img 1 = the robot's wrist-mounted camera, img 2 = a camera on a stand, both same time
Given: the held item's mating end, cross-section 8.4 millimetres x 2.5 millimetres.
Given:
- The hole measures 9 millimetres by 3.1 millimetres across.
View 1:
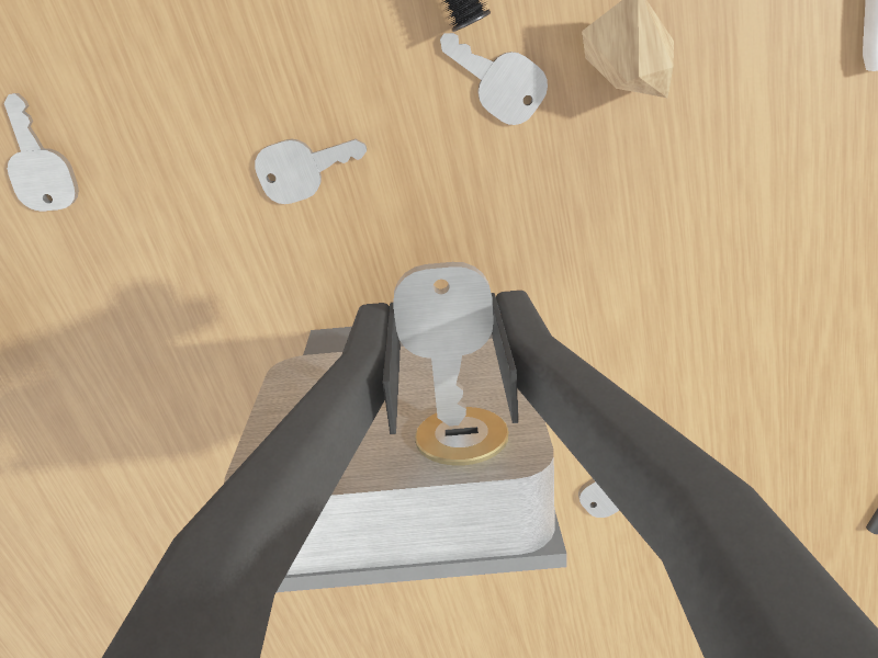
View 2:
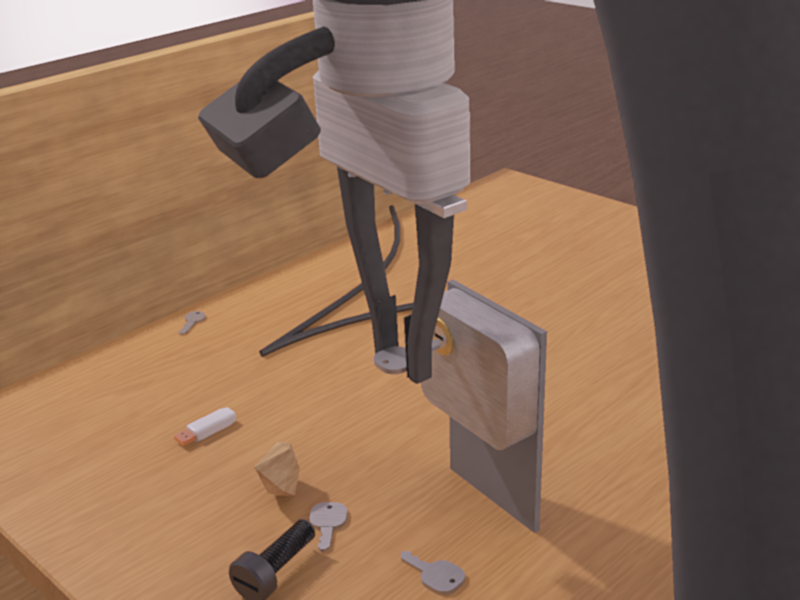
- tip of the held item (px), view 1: (453, 423)
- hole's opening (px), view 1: (461, 431)
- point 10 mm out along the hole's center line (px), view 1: (458, 400)
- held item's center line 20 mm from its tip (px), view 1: (447, 359)
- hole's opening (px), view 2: (439, 337)
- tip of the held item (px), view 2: (439, 342)
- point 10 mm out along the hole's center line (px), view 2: (426, 342)
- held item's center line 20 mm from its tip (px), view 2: (413, 352)
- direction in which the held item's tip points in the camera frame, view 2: [0.81, -0.30, 0.51]
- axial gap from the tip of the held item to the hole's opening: 1.3 mm
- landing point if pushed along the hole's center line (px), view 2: (441, 341)
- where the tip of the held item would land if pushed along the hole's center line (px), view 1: (454, 427)

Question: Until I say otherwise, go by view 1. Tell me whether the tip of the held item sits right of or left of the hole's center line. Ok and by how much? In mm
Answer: 1.9 mm left

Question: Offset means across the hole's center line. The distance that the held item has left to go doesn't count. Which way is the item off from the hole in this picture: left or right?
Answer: left
